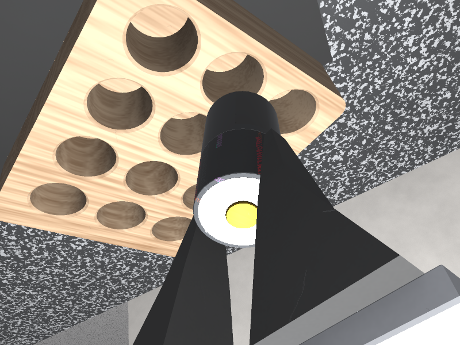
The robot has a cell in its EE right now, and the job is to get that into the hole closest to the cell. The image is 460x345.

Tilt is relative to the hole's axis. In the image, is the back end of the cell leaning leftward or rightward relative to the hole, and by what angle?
Leftward, 7.8°

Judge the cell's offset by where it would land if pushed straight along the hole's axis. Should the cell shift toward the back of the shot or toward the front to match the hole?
Toward the back

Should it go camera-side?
No.

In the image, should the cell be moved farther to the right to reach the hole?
Yes

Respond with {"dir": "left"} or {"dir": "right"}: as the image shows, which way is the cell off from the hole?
{"dir": "left"}

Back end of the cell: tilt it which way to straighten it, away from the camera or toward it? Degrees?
Away from the camera, 15.3°
